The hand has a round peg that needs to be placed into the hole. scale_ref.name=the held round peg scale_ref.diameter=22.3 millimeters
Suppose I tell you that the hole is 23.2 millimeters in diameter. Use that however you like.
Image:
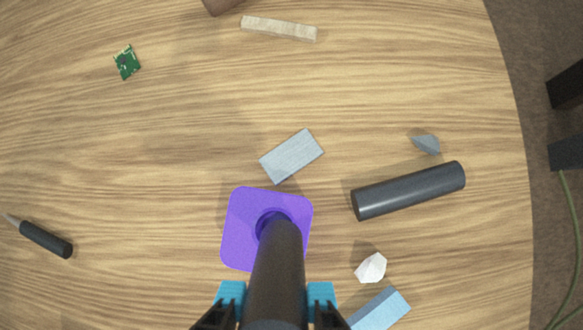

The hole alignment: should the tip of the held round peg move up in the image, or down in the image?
up

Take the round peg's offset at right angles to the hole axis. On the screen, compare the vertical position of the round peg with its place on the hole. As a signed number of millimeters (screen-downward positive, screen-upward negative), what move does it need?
-3.9 mm

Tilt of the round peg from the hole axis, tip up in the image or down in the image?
up

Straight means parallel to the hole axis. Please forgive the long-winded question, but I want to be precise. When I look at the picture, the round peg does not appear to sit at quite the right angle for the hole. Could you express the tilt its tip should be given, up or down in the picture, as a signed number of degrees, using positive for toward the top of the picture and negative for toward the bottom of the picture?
-20°
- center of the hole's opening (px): (274, 230)
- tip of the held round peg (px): (281, 239)
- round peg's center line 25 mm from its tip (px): (279, 261)
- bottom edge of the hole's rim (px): (274, 250)
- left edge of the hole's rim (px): (254, 230)
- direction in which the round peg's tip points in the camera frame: [0.01, -0.18, 0.98]

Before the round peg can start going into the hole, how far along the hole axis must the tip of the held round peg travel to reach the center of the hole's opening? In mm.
Hard to tell from nearly end-on: roughly 11 to 30 mm. A side view would help.
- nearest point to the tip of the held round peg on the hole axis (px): (271, 231)
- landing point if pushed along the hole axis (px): (283, 237)
